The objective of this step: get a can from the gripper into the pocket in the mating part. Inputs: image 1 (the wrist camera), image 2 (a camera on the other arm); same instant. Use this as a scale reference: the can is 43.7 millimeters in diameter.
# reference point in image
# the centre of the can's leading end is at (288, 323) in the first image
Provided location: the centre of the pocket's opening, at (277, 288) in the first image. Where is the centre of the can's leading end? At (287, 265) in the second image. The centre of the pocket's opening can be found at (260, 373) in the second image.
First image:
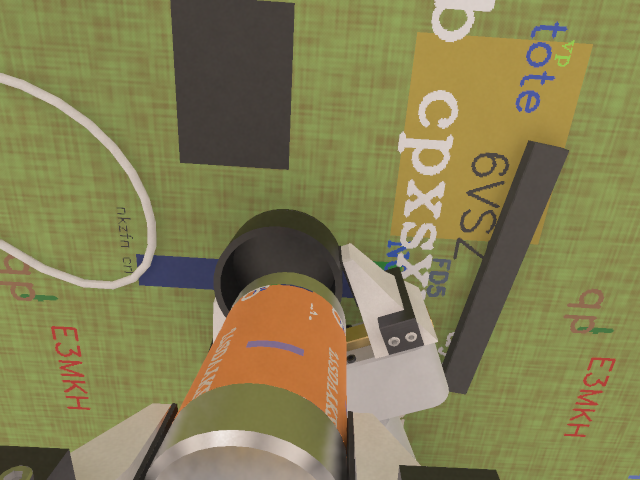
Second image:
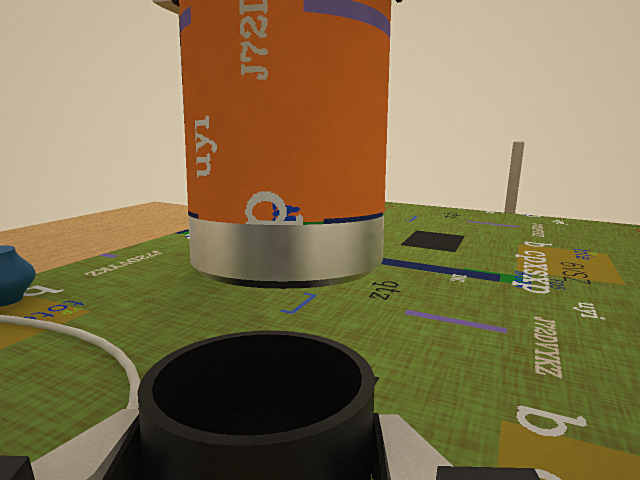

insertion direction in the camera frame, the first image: [0.05, -0.33, 0.94]
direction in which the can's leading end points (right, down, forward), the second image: [-0.01, 0.99, 0.17]
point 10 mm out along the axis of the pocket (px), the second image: (259, 336)
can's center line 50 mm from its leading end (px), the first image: (267, 412)
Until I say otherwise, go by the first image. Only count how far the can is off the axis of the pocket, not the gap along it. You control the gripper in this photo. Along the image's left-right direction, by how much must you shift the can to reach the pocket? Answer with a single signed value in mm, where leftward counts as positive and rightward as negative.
+8 mm
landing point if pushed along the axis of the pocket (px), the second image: (288, 380)
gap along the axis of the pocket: 0.029 m
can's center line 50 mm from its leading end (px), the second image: (286, 37)
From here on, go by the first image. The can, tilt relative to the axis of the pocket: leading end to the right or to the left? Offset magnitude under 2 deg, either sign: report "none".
none
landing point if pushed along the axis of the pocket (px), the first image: (295, 290)
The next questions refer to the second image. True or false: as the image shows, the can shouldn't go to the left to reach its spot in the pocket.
False
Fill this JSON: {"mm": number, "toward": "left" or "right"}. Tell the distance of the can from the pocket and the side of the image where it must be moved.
{"mm": 7, "toward": "left"}
